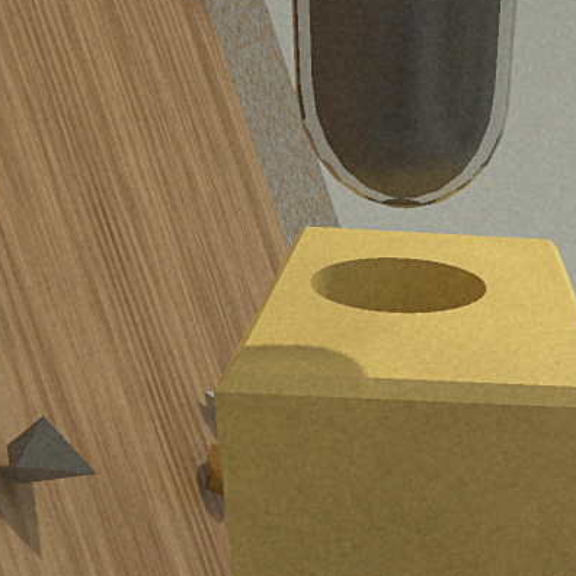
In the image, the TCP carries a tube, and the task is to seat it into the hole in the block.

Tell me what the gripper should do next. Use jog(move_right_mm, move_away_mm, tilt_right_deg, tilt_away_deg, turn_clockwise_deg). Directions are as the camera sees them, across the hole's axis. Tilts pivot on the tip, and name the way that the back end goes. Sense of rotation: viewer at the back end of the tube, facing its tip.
jog(-0.2, 14.1, 0, 0, 0)
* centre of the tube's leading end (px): (402, 203)
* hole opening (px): (399, 283)
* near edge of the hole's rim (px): (398, 313)
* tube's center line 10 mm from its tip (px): (404, 84)
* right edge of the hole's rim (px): (486, 286)
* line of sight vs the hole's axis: 72.4 degrees
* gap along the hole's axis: 12.0 mm
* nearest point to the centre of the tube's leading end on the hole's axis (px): (400, 172)
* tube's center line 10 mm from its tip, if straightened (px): (404, 84)
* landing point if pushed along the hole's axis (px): (400, 327)
